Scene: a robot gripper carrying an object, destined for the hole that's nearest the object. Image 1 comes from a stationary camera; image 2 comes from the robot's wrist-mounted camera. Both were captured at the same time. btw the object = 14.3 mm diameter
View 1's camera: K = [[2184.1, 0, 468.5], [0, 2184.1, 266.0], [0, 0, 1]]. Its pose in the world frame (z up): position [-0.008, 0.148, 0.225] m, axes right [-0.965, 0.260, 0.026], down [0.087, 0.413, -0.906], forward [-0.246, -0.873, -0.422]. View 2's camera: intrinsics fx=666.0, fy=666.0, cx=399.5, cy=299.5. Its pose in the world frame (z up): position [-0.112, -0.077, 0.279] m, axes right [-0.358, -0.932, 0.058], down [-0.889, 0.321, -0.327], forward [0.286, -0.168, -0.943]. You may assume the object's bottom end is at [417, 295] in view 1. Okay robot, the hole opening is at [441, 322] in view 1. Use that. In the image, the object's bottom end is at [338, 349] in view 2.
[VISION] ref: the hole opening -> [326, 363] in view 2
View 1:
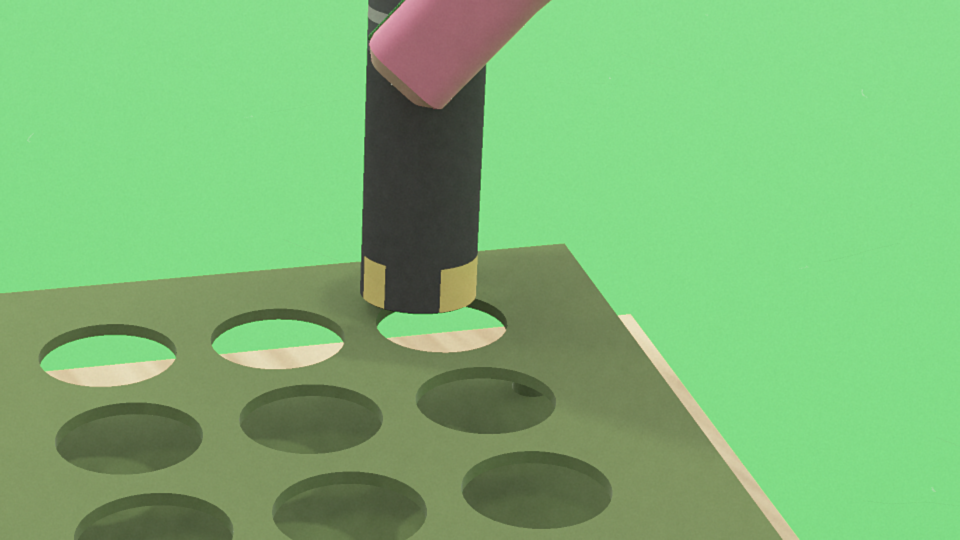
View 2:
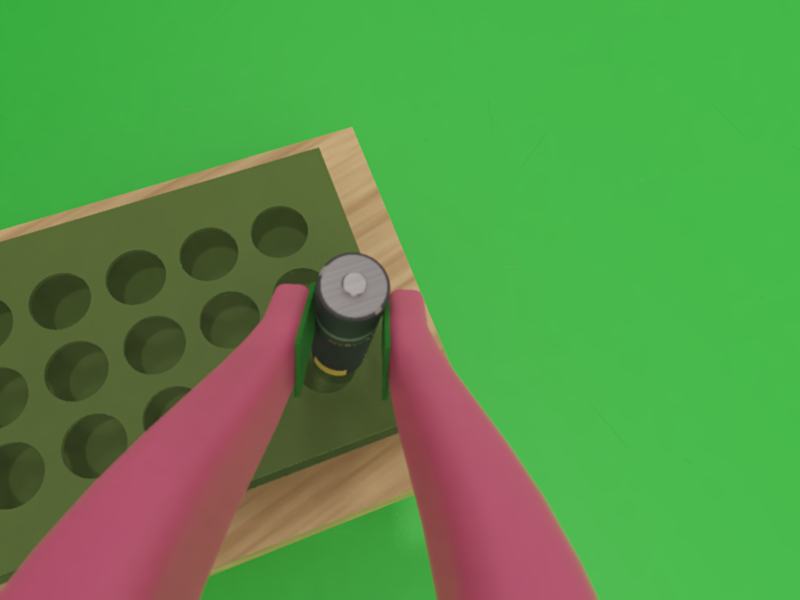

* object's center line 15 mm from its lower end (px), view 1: [422, 179]
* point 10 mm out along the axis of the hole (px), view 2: [324, 353]
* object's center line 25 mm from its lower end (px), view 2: [345, 322]
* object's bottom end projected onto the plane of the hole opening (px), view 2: [338, 351]
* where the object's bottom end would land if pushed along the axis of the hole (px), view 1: [417, 308]

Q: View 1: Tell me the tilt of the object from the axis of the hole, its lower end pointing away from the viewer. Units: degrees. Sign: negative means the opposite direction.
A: -5.0

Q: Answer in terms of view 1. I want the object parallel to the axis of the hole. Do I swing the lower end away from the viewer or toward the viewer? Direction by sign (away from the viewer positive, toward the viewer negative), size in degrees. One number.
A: +5.0

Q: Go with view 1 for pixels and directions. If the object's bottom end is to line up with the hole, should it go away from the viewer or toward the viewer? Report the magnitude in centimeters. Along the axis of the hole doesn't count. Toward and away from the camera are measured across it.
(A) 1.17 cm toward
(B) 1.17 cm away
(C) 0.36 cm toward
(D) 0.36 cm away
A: C

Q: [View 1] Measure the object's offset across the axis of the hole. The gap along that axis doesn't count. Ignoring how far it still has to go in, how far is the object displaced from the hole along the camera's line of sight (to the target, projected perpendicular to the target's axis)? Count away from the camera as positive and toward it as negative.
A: +3.6 mm
